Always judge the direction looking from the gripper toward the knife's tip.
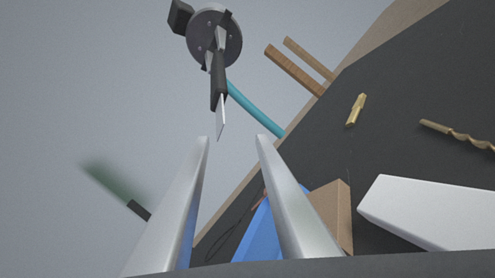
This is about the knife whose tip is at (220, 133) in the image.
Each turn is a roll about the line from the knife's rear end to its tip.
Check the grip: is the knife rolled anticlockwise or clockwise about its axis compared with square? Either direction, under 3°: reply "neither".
Clockwise

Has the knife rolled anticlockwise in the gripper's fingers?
No
